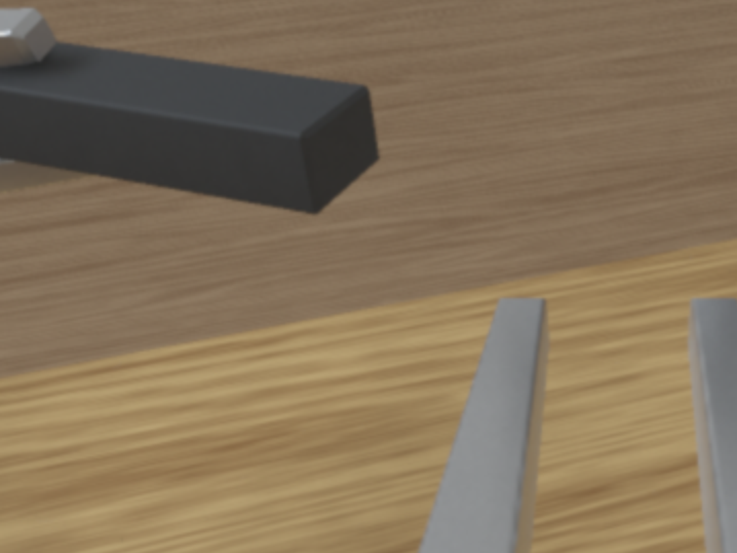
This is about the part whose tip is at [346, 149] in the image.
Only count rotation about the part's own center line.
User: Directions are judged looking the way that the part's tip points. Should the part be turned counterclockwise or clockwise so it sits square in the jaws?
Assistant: Clockwise

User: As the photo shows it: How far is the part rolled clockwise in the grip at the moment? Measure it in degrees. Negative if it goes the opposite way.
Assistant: 9.9

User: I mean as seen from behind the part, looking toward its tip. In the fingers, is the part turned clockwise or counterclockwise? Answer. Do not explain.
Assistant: Counterclockwise

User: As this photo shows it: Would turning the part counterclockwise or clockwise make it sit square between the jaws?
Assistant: Counterclockwise
